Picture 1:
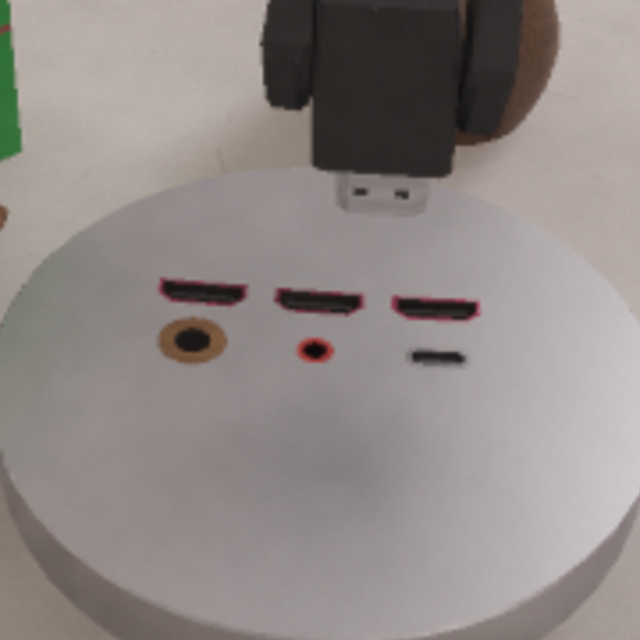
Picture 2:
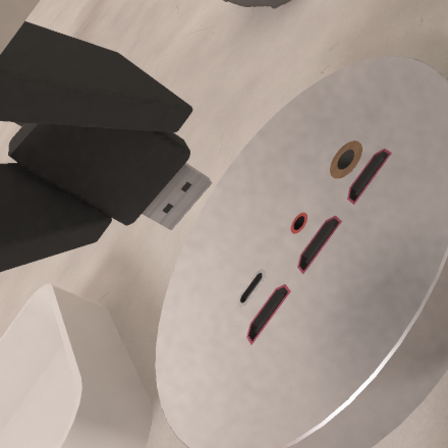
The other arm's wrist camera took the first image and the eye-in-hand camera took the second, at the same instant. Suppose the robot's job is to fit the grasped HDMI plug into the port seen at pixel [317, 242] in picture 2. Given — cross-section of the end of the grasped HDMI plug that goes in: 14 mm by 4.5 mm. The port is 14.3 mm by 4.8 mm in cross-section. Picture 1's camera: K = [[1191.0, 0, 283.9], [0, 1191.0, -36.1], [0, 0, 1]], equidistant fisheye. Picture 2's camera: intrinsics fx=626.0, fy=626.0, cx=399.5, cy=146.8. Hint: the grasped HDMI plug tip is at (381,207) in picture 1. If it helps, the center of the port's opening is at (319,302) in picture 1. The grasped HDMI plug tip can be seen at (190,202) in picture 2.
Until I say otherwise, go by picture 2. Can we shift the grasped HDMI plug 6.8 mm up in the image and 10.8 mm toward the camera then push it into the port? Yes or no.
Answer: No. Roll the grasped HDMI plug 4 deg counterclockwise, as seen from its rear end. Then make that move, and push it straight in.
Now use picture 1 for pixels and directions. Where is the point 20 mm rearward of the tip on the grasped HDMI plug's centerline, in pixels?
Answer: (385,94)
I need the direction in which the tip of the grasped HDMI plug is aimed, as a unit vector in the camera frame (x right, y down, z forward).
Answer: [0.01, 0.92, 0.40]
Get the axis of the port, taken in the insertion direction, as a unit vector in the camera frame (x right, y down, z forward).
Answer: [-0.03, 0.90, 0.42]
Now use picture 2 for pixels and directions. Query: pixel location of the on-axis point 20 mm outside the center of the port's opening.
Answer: (254,204)
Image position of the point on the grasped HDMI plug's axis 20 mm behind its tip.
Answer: (114,155)
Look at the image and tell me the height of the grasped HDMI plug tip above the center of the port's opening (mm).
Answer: 28.4 mm
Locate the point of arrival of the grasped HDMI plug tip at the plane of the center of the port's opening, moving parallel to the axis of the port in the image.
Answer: (283,255)
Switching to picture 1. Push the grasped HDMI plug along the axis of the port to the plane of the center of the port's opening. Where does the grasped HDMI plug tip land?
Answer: (367,342)
